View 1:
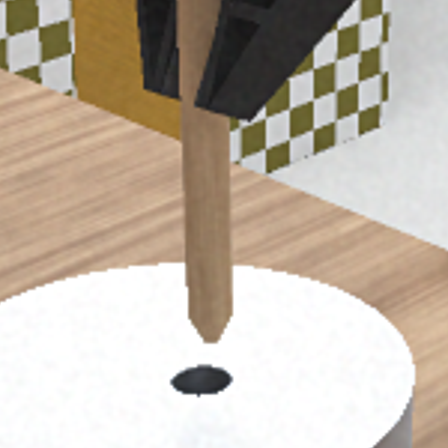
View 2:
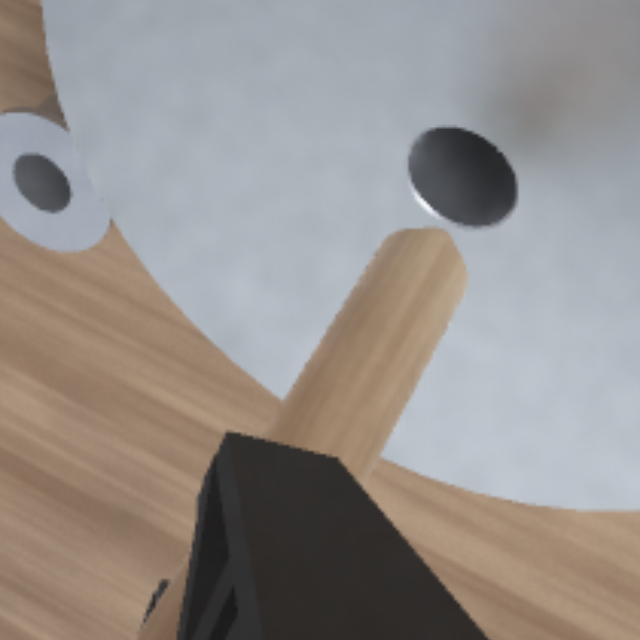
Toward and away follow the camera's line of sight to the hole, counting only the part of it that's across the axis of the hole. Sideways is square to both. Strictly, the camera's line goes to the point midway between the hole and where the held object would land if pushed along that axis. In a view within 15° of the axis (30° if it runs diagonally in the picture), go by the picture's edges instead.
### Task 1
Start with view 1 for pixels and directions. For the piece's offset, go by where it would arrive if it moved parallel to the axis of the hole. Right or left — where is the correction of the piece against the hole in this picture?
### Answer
Left
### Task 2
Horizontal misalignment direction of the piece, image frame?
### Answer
right
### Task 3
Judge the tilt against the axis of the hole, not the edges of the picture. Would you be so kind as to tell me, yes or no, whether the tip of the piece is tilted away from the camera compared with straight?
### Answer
No
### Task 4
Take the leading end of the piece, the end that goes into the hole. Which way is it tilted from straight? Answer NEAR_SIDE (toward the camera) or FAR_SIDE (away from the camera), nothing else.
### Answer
NEAR_SIDE
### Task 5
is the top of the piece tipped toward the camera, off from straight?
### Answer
no
